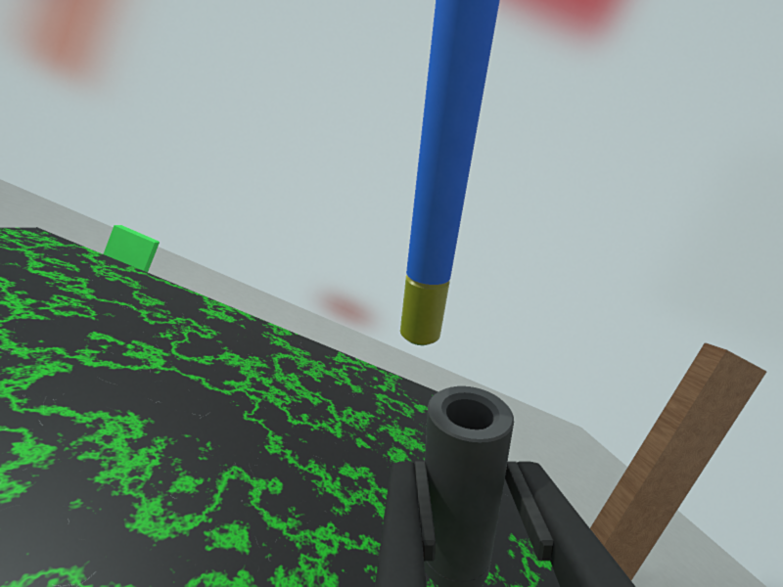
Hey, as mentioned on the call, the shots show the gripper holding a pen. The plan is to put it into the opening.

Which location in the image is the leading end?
(419, 336)
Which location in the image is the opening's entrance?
(470, 409)
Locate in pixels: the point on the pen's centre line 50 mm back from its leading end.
(459, 59)
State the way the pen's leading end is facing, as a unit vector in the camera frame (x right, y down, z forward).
[-0.08, 0.87, 0.49]
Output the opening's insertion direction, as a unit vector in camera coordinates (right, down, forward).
[-0.02, 0.94, 0.35]
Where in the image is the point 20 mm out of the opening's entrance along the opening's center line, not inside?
(479, 321)
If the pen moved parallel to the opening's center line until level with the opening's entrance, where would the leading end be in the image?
(417, 386)
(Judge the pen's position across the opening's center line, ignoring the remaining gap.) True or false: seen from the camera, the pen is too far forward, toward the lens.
False
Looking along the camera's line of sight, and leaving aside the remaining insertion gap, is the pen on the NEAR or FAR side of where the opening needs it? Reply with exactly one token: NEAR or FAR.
FAR
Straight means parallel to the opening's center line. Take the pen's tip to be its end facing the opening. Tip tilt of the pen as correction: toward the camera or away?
As correction, the tip should be tilted 8° toward the camera.
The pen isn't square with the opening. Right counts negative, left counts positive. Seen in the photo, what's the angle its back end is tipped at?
-5°
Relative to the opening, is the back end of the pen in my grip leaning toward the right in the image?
Yes
